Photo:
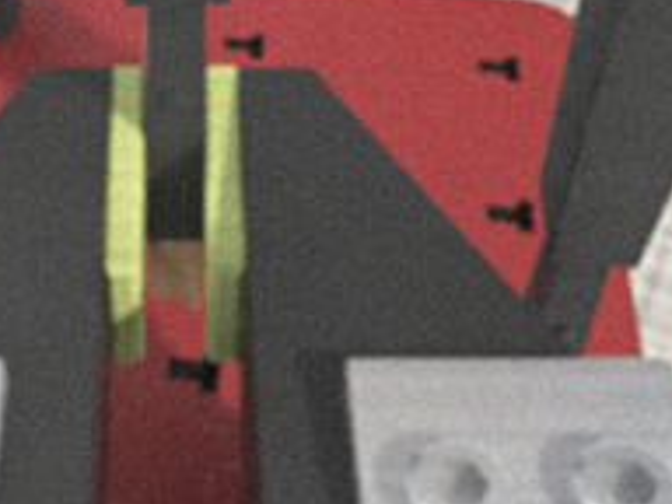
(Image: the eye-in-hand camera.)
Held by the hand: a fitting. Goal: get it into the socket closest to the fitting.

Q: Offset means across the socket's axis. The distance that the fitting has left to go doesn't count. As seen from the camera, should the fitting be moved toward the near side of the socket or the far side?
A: far

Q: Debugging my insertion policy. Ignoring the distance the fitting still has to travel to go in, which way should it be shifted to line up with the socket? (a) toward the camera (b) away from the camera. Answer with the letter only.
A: b

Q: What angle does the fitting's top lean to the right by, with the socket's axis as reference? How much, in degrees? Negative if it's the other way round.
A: -1

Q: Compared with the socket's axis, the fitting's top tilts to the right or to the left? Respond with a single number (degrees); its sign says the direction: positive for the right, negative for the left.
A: -1

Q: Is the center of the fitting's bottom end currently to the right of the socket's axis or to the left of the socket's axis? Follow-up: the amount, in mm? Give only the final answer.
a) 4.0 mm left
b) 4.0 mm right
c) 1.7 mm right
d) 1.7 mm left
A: d

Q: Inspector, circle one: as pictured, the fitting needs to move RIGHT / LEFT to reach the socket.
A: Right

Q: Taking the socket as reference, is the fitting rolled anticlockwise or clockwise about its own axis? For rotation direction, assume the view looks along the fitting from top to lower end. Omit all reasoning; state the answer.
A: Anticlockwise

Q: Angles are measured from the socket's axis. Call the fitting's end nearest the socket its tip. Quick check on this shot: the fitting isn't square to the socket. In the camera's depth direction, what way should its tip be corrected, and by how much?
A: Toward the camera, 2°

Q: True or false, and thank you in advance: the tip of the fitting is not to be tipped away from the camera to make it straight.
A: True

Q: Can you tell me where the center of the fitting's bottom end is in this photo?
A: (174, 289)

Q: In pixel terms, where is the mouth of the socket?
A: (194, 370)

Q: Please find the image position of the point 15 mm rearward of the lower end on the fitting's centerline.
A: (175, 155)

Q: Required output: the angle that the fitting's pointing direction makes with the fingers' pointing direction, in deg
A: 92

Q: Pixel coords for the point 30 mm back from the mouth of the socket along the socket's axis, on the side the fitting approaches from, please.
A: (202, 104)

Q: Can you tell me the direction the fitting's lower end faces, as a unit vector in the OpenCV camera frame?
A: [0.00, 0.70, 0.72]

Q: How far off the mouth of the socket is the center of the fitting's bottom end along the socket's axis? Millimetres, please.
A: 11.9 mm

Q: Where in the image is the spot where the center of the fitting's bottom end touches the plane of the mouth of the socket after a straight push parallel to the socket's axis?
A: (173, 382)
